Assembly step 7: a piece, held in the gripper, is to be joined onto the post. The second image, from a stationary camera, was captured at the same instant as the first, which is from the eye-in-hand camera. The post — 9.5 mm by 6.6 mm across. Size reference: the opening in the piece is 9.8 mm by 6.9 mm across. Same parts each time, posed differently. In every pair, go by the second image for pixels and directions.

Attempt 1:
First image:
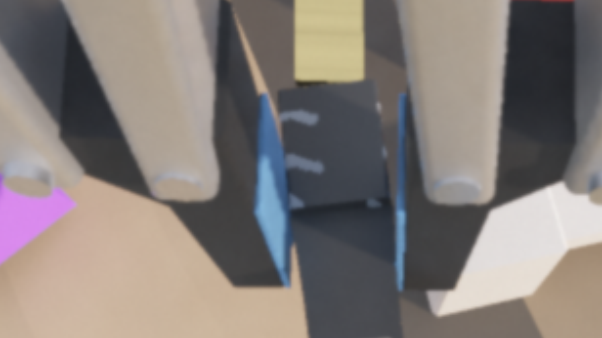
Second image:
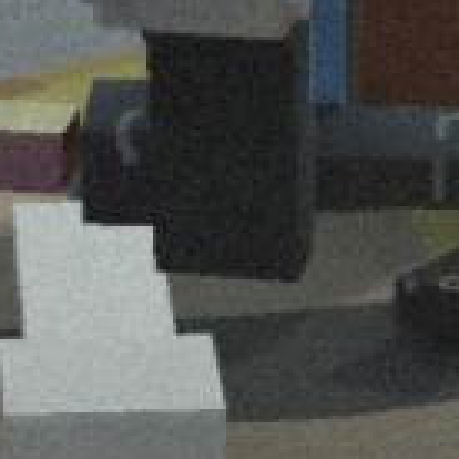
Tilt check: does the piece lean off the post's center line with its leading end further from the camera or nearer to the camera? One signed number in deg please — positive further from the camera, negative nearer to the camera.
-5
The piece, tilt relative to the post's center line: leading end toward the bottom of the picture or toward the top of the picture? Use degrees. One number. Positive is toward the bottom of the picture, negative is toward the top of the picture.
2
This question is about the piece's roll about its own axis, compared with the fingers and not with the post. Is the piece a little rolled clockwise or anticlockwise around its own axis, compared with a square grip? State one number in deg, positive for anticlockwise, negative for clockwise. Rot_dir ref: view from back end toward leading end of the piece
0
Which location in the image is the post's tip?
x=71, y=149
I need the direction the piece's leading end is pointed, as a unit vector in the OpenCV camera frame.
[-1.00, -0.02, 0.05]

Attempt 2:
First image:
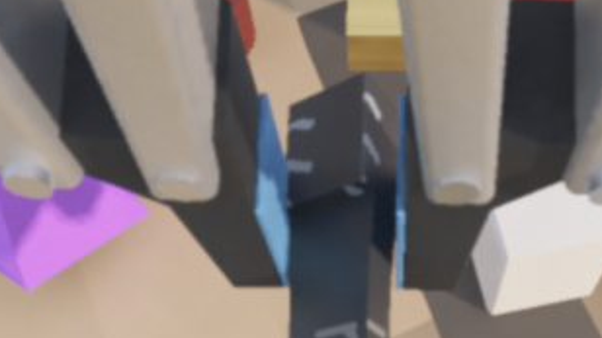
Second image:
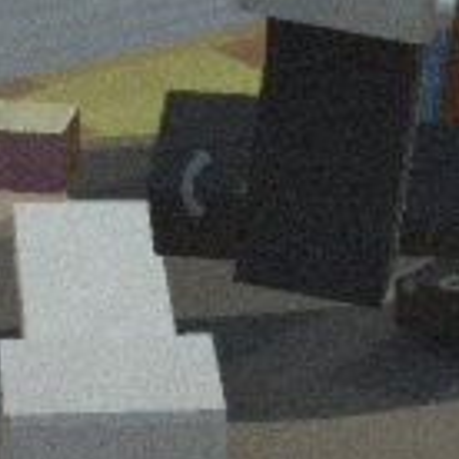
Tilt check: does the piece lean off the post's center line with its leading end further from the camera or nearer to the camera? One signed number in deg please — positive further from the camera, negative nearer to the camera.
0
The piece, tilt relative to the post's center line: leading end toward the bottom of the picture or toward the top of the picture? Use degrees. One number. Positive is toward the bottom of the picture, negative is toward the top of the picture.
0
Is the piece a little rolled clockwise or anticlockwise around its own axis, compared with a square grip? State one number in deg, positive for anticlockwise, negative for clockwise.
30
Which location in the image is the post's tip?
x=71, y=149
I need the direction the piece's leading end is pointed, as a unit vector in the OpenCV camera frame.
[-0.99, -0.05, 0.14]

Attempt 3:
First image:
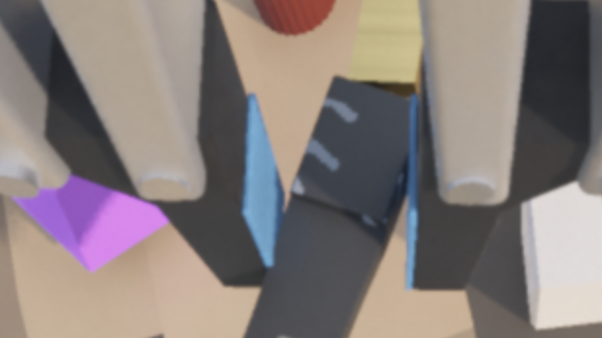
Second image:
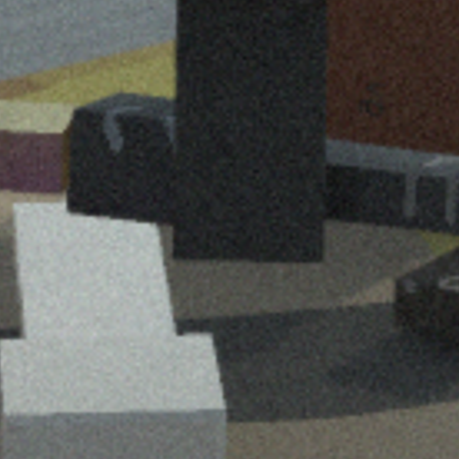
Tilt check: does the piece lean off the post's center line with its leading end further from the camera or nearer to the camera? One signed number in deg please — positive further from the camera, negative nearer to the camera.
10
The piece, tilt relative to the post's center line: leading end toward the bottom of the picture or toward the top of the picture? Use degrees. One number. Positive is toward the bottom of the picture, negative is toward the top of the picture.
-3
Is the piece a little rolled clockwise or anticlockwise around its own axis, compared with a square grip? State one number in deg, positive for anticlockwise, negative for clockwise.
0
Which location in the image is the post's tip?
x=71, y=149
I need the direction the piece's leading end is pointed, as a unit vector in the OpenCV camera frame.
[-0.95, -0.08, 0.31]
